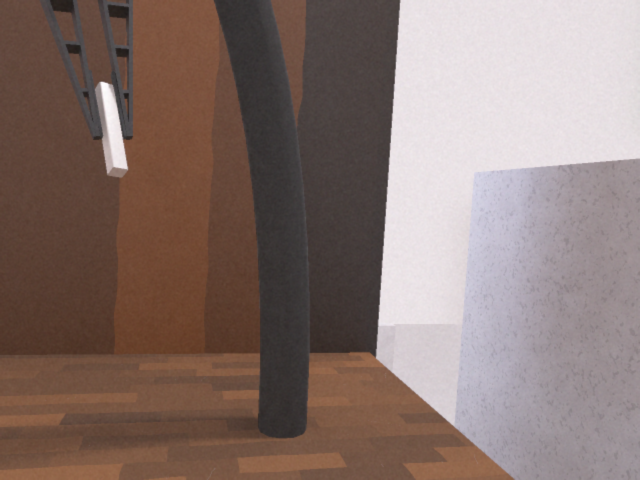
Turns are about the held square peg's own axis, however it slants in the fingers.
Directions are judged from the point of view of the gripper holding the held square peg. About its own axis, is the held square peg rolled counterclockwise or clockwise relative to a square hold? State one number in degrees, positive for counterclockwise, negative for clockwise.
16
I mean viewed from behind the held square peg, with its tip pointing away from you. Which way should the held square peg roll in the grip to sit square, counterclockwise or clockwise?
clockwise
